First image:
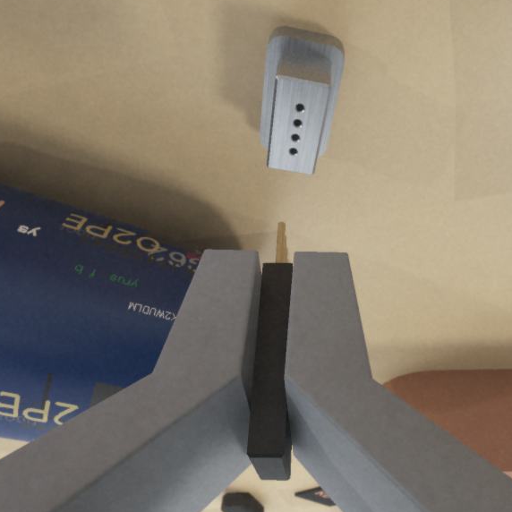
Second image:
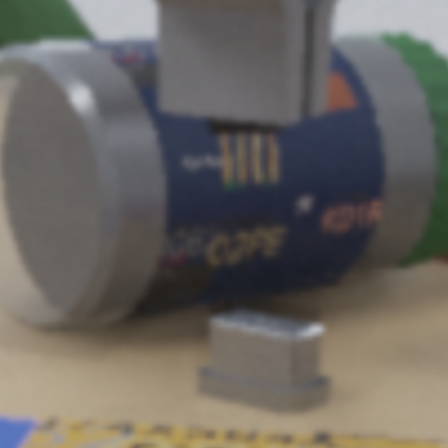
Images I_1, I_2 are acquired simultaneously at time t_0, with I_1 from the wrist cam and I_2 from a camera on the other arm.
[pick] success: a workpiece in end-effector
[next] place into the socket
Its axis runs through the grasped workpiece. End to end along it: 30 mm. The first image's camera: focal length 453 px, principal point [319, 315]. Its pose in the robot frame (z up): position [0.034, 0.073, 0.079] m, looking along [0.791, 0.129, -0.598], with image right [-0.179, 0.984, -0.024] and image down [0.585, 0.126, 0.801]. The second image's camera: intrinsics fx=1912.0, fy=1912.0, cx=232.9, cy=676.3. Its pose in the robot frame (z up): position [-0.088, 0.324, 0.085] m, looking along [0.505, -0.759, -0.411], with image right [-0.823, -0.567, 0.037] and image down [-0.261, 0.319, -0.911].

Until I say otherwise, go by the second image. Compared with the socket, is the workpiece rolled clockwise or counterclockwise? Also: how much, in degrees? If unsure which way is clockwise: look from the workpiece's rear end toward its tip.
10.0° counterclockwise
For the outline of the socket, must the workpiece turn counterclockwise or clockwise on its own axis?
Clockwise
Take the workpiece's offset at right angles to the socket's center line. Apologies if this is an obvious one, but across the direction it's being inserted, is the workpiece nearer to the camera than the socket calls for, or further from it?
further
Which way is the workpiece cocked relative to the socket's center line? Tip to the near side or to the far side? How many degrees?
1.3° to the near side
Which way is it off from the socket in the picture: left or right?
Left
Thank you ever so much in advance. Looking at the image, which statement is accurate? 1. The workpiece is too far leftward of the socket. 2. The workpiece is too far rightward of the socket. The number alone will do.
1
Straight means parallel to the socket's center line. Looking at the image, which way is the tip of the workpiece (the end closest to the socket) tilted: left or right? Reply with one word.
right
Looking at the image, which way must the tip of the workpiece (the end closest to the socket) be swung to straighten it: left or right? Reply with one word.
left
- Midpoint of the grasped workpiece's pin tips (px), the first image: [283, 243]
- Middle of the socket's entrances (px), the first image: [296, 130]
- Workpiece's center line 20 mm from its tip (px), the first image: [275, 378]
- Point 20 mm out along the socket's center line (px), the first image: [288, 215]
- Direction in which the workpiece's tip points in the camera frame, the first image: [0.00, -0.86, 0.51]
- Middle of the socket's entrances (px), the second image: [266, 322]
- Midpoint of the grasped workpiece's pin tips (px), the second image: [250, 181]
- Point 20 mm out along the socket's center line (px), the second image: [271, 193]
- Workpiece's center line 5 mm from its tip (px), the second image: [248, 148]
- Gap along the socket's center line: 21.3 mm
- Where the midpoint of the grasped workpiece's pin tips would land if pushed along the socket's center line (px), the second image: [245, 318]
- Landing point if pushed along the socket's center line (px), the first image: [292, 152]
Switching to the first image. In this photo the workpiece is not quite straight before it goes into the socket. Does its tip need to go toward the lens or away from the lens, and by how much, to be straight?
Away from the lens, 5.8°
